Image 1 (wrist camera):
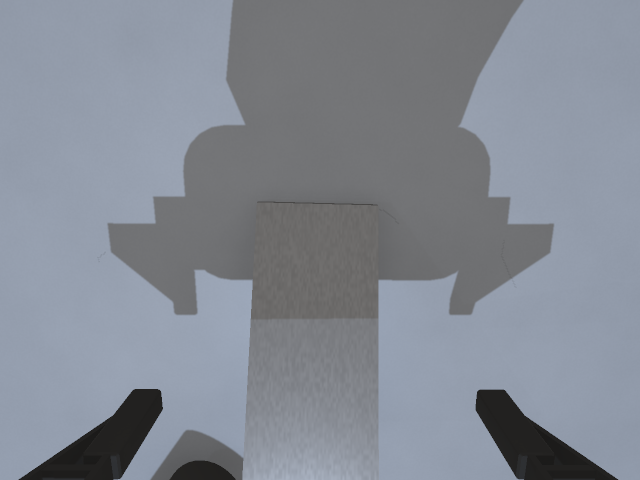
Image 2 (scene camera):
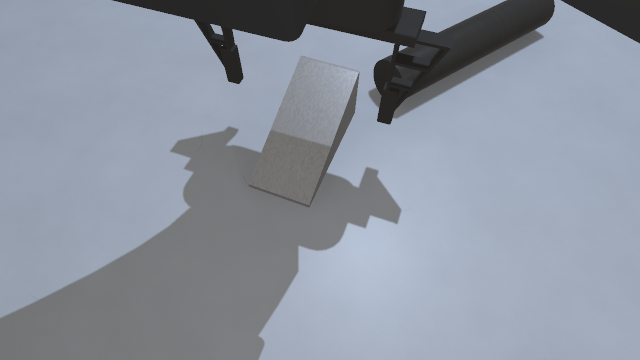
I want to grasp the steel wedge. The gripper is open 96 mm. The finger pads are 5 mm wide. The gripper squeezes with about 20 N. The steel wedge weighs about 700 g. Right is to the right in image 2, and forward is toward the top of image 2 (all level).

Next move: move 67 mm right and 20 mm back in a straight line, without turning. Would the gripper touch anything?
No
